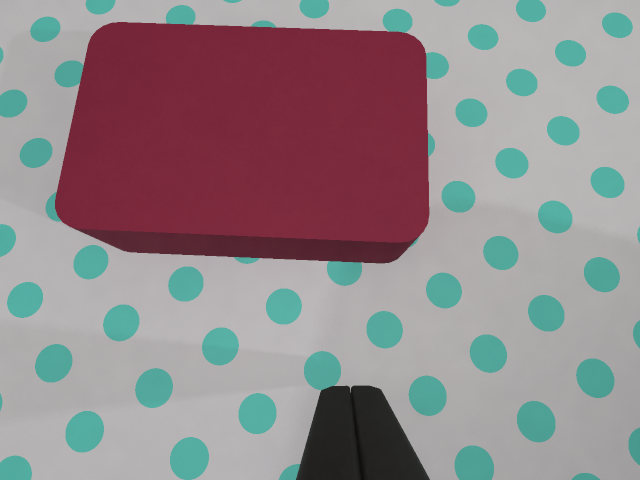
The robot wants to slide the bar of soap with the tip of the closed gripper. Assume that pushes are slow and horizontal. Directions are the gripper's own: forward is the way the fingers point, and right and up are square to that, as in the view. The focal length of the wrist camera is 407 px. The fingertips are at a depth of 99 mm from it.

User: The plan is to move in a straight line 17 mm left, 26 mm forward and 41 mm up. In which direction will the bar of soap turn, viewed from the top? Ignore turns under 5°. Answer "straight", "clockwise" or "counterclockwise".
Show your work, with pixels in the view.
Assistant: The push goes from [350, 393] to [281, 205].
In the view, it goes mostly up.
The center of mass is at [257, 148]. Projected to the push's height, it's at [259, 156].
The push's line passes through the center of mass.
Pushing up, through the center of mass, slides it with almost no turn.
Answer: straight

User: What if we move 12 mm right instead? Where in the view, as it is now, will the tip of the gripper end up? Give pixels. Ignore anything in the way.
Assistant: [398, 392]
